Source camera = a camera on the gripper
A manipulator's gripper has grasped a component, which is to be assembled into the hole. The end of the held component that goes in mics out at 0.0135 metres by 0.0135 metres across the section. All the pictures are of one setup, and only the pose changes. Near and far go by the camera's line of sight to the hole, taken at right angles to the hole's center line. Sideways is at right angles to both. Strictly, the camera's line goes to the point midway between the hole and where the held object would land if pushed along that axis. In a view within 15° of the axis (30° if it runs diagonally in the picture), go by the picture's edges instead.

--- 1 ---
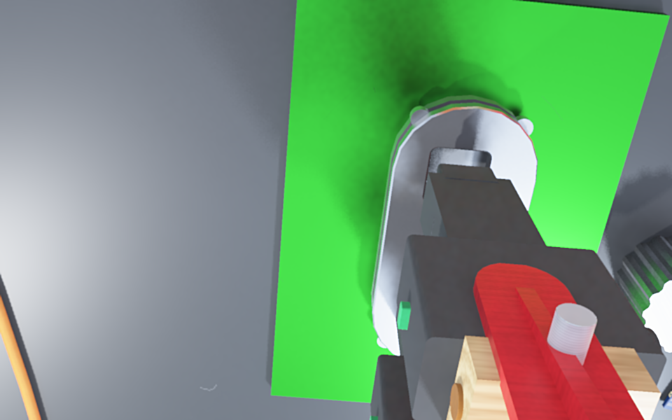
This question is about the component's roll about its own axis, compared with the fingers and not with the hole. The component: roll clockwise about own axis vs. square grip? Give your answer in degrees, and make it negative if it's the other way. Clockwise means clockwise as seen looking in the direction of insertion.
0

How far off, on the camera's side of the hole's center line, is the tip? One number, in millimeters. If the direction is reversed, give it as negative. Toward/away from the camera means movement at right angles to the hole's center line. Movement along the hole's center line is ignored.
-0.3

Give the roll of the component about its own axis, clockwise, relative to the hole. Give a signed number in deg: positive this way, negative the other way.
0

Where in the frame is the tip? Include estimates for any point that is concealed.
(460, 189)

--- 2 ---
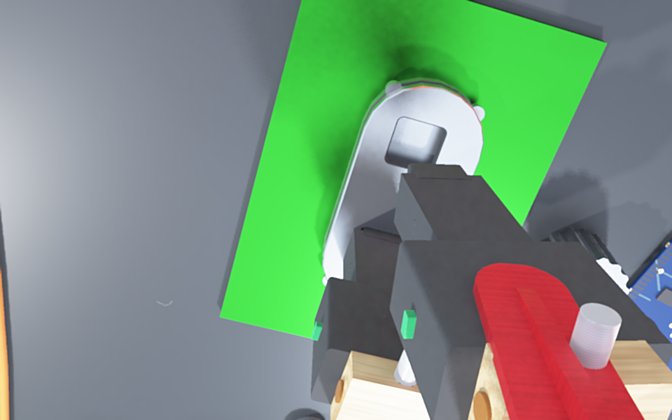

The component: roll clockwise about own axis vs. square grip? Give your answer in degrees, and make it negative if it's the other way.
0

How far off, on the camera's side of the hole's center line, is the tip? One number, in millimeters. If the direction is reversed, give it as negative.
4.9

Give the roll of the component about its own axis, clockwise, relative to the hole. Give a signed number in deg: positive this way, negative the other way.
-11

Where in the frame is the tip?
(430, 187)

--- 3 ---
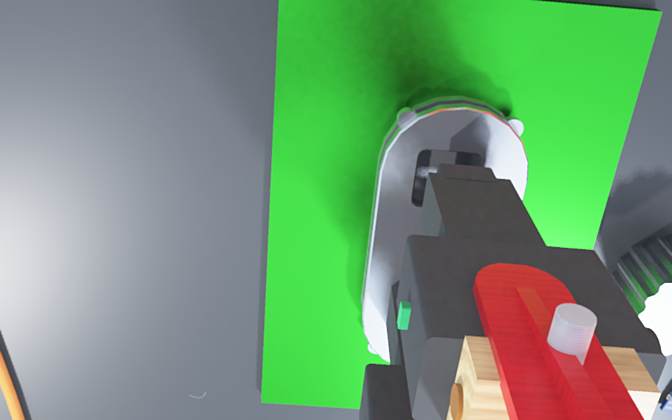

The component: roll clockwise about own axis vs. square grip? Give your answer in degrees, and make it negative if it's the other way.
0

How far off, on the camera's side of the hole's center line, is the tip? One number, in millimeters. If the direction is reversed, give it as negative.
-2.7

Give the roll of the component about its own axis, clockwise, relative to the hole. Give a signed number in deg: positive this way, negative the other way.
1

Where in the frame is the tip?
(460, 189)

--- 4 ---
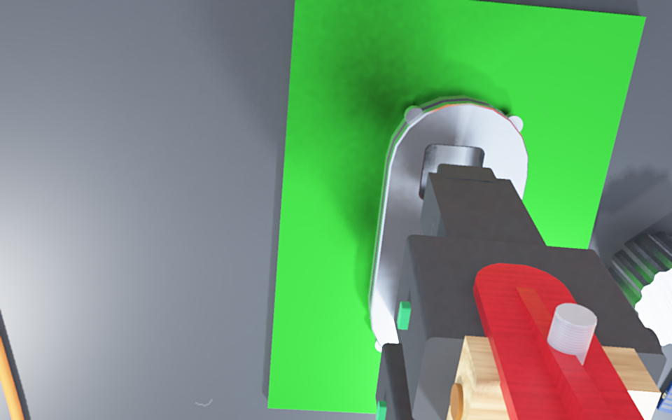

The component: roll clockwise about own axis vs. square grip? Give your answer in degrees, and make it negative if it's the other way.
0

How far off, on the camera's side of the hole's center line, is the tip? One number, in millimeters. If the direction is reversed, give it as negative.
0.0

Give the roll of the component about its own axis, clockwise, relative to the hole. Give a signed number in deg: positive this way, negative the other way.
0

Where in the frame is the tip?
(460, 189)

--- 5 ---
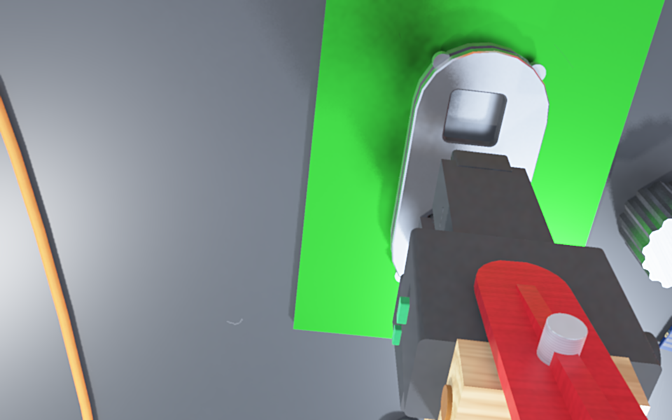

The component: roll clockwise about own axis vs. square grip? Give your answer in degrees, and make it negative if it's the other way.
0

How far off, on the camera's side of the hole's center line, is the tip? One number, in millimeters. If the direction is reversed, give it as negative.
-2.5

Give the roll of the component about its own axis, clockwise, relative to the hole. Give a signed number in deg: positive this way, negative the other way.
-1

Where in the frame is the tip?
(474, 175)

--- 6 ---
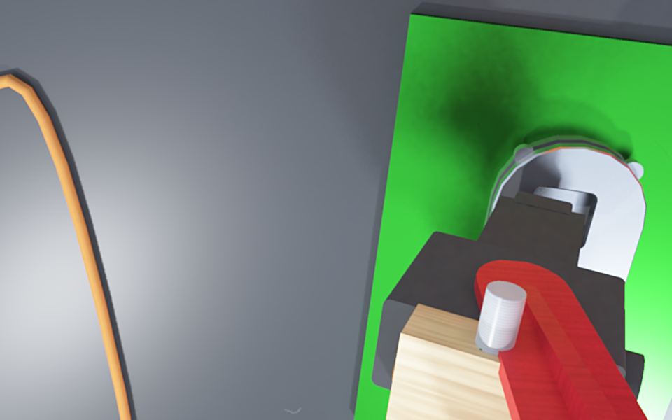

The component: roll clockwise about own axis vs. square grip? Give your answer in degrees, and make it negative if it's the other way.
-1

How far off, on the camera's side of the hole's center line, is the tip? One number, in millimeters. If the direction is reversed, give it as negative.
2.5

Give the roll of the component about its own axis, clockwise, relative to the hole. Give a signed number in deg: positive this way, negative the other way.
0

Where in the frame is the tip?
(539, 221)

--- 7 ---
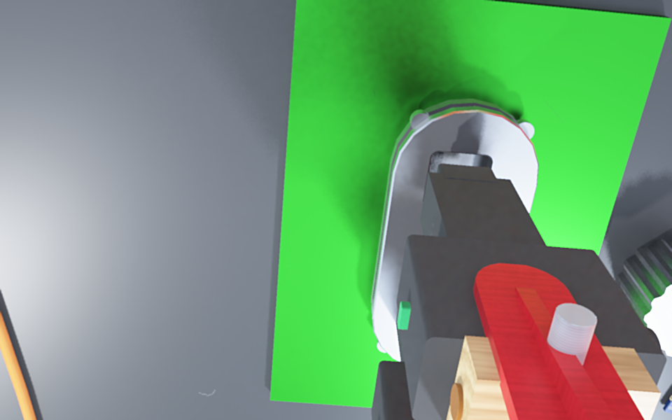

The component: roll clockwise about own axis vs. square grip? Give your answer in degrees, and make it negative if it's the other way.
0

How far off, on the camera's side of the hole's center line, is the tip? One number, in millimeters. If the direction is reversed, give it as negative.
0.0

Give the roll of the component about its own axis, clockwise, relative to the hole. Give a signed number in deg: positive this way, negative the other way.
0

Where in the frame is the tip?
(460, 189)

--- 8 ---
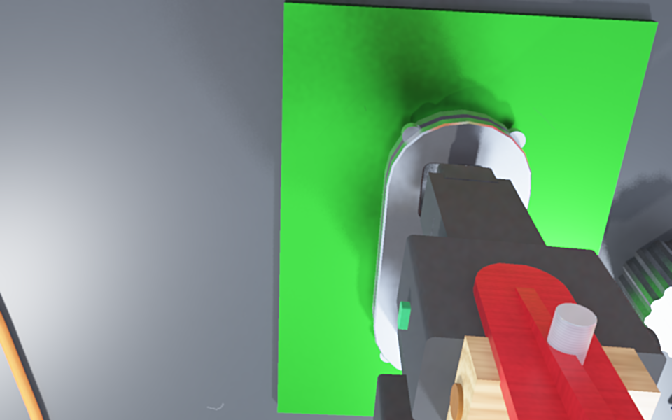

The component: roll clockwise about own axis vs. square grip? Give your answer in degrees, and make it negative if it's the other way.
0

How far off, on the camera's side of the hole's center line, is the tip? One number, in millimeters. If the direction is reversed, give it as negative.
2.3

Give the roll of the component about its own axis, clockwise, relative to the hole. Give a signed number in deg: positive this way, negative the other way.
2

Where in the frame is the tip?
(460, 189)
